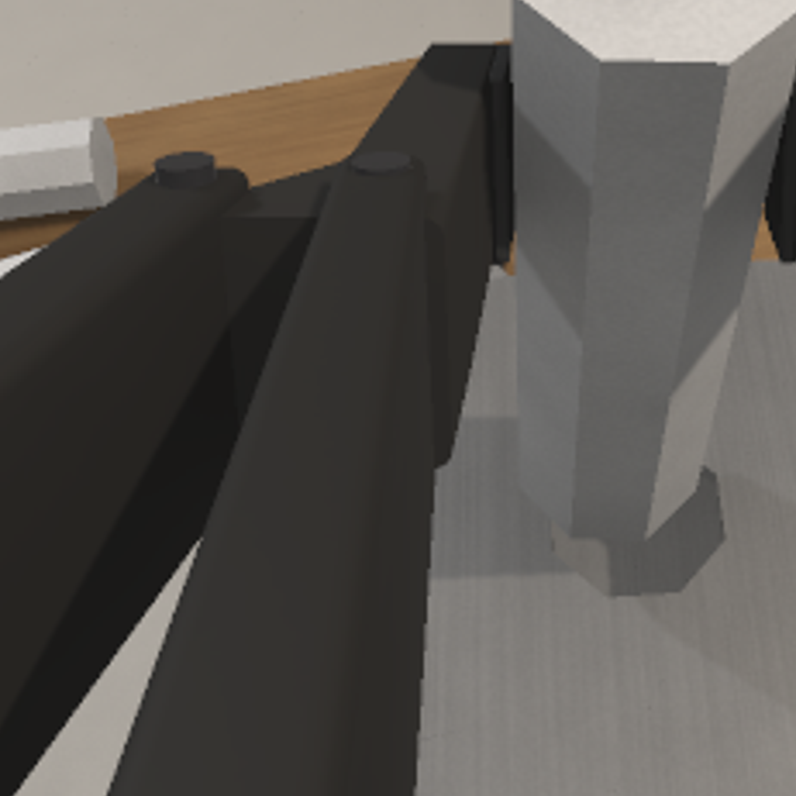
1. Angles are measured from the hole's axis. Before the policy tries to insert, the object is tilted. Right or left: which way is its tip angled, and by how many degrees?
Left, 3 degrees
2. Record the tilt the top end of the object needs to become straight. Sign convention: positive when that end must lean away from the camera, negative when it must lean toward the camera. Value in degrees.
4°
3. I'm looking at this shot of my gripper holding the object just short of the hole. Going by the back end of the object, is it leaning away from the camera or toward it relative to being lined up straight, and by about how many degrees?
Toward the camera, 4°
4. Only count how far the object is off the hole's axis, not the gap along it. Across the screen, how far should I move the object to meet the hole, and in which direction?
4.8 mm to the right
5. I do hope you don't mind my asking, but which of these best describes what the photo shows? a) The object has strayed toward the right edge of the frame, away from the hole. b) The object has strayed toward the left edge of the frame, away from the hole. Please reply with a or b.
b
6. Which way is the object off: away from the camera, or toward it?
away
